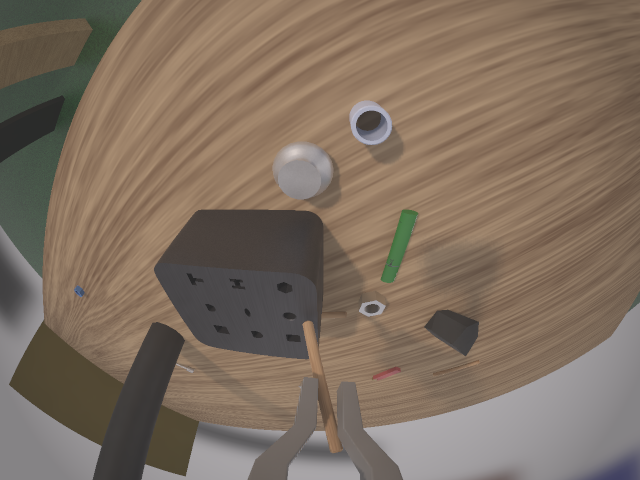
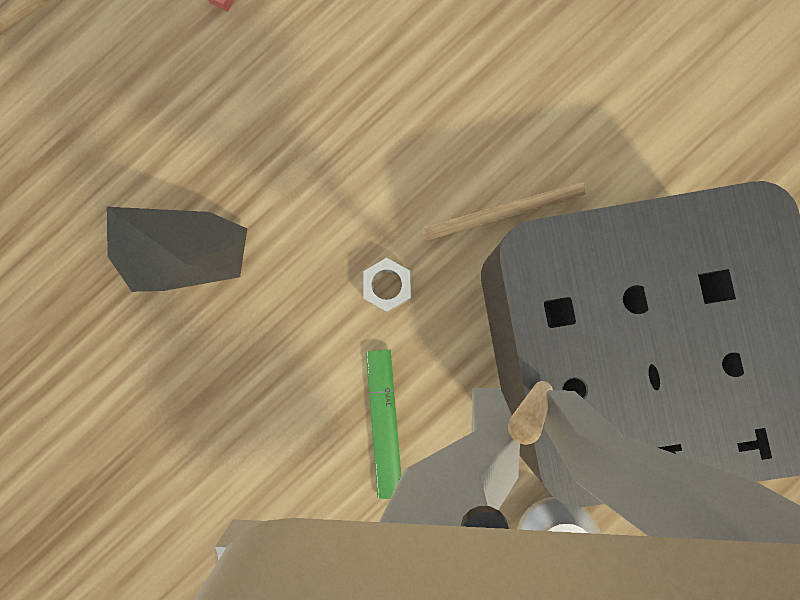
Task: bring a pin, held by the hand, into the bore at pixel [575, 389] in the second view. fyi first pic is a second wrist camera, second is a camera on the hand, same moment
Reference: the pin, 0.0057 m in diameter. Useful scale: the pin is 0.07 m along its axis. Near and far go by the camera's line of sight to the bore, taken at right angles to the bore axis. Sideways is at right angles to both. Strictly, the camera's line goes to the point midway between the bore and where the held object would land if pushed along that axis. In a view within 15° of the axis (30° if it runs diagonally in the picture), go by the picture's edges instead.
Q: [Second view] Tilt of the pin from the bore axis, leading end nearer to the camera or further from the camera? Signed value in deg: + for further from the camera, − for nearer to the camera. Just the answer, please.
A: +14.9
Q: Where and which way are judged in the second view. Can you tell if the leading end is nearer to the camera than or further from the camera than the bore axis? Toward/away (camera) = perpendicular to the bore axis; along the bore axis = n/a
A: Nearer
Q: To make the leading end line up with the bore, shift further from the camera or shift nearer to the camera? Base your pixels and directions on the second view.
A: Further
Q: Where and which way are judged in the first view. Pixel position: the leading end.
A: (307, 322)
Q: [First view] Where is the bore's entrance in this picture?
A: (289, 316)
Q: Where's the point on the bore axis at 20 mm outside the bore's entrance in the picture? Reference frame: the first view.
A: (283, 348)
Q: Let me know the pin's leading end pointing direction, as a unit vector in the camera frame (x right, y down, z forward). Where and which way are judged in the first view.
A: [-0.20, -0.64, 0.74]
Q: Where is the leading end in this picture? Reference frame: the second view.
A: (543, 390)
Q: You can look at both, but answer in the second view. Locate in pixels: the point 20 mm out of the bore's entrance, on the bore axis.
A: (597, 397)
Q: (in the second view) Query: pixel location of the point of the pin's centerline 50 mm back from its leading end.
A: (531, 412)
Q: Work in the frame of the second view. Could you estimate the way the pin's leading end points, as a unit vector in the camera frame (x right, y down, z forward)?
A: [0.33, 0.09, 0.94]
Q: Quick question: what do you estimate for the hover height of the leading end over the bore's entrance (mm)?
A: 1.9 mm
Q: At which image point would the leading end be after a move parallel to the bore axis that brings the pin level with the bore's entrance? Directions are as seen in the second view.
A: (541, 389)
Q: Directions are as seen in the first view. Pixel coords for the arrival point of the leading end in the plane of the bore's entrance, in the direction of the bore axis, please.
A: (307, 319)
